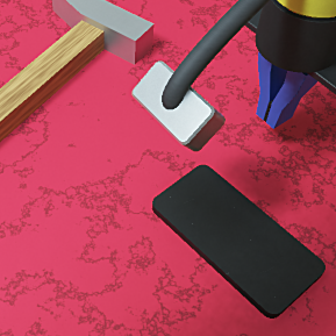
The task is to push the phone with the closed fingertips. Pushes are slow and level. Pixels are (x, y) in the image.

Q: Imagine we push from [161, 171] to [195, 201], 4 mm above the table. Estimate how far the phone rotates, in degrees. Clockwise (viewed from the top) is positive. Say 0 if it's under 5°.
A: 0
